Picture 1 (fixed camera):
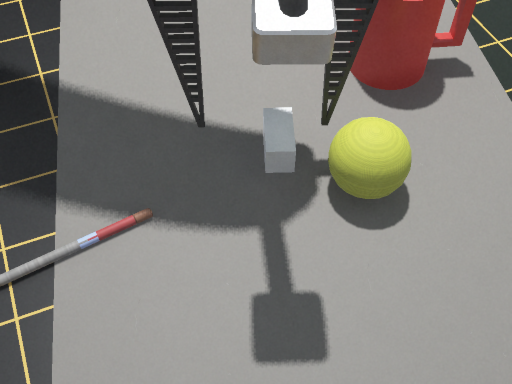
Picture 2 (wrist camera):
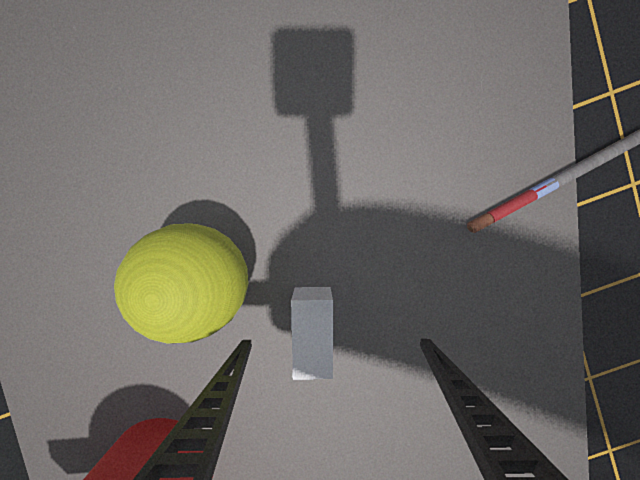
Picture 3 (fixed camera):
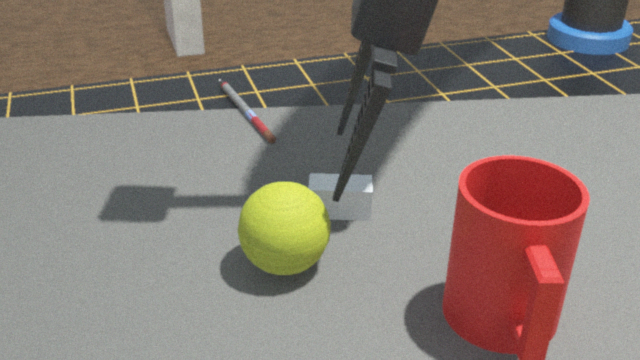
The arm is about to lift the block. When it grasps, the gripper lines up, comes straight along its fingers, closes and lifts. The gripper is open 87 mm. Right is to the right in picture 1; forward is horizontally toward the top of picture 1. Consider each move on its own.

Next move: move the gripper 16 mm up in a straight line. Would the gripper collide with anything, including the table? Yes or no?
No

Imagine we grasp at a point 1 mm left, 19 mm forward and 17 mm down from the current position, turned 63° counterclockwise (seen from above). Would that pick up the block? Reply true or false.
false

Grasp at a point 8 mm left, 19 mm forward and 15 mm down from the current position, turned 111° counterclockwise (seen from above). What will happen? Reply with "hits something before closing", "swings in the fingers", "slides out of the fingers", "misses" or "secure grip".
slides out of the fingers

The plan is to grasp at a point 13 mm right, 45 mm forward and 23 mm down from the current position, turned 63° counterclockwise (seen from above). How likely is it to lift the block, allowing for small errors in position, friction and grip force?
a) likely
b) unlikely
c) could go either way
b

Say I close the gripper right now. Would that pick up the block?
No.

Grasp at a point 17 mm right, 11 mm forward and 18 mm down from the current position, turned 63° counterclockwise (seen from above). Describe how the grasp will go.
It's held firmly, and lifts cleanly.

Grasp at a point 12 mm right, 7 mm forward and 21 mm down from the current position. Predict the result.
It's held firmly, and lifts cleanly.

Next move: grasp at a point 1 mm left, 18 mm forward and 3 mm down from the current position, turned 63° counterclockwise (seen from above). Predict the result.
The fingers miss it, and close on air.

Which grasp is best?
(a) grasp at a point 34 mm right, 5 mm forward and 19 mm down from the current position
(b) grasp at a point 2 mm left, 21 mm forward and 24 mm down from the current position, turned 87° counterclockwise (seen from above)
(a)

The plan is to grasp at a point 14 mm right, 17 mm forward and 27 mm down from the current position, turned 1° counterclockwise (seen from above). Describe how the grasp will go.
It's held firmly, and lifts cleanly.

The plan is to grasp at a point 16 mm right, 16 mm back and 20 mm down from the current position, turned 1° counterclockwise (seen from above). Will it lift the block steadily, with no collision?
No.
